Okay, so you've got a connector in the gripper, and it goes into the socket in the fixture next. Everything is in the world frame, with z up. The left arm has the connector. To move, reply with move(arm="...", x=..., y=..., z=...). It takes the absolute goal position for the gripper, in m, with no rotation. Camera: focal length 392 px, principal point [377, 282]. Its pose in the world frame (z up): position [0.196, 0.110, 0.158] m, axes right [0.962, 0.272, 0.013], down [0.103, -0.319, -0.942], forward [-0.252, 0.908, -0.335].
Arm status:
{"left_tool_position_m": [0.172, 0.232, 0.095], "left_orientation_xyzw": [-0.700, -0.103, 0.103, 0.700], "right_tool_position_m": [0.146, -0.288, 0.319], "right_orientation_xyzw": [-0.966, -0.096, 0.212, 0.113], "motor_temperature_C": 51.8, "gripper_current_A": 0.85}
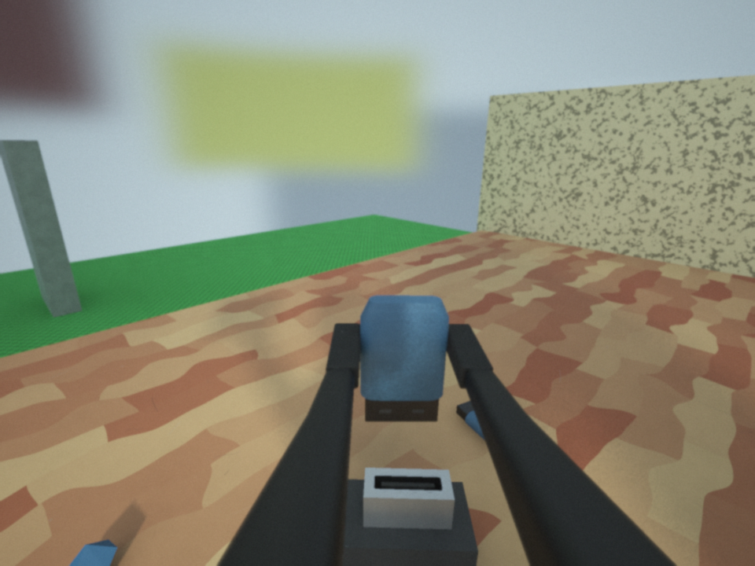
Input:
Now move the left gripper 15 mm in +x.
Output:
move(arm="left", x=0.187, y=0.232, z=0.095)
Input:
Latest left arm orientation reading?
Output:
[-0.700, -0.103, 0.103, 0.700]
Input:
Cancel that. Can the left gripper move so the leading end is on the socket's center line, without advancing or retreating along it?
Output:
move(arm="left", x=0.176, y=0.234, z=0.095)
